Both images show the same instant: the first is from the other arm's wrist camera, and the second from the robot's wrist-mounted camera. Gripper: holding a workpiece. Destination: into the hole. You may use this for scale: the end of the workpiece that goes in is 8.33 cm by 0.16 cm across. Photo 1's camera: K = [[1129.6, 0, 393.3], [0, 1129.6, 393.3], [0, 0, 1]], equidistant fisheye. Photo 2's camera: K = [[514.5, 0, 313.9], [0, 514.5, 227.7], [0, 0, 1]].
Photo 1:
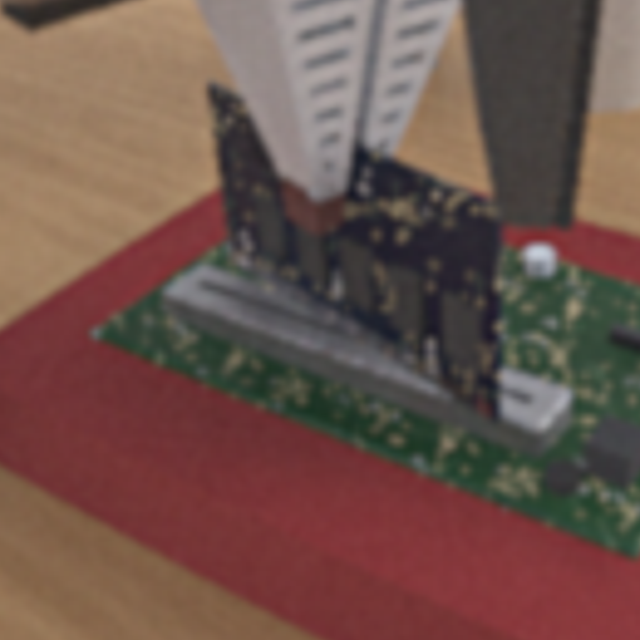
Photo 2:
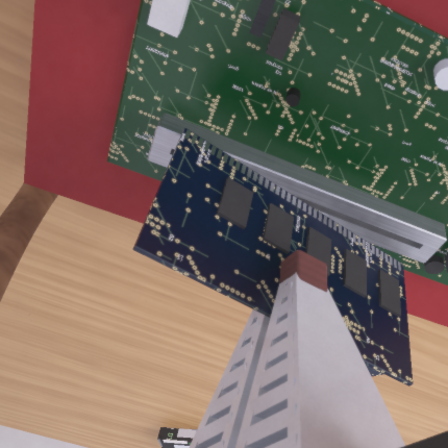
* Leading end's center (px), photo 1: (349, 332)
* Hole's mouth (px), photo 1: (350, 335)
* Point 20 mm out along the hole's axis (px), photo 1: (343, 251)
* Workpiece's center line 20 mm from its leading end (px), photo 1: (343, 247)
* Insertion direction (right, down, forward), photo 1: [0.05, 0.79, 0.61]
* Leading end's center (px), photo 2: (304, 204)
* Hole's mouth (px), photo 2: (304, 202)
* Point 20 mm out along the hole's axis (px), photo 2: (299, 250)
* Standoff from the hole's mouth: 0.9 mm
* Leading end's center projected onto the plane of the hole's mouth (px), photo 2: (304, 202)
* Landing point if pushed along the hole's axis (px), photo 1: (350, 335)
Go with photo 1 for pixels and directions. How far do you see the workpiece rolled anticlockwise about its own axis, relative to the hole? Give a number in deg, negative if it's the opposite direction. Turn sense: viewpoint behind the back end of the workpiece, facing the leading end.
-14
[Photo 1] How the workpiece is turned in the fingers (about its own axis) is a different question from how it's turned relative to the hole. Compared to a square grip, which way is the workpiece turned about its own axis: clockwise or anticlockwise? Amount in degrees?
Anticlockwise, 2°
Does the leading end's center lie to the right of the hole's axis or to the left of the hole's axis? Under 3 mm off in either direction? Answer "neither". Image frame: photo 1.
neither
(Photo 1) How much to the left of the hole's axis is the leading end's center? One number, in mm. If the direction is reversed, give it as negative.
0.0
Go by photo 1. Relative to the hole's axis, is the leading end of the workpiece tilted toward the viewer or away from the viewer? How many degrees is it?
0°
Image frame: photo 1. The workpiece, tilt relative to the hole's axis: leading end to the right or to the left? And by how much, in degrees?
0°
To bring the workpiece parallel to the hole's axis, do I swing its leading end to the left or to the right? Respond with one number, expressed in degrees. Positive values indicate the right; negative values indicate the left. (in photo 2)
0
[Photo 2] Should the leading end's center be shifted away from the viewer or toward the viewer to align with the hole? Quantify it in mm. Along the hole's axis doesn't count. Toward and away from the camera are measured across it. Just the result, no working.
0.0 mm
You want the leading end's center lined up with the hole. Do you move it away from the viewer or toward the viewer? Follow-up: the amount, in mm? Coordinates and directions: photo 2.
0.0 mm
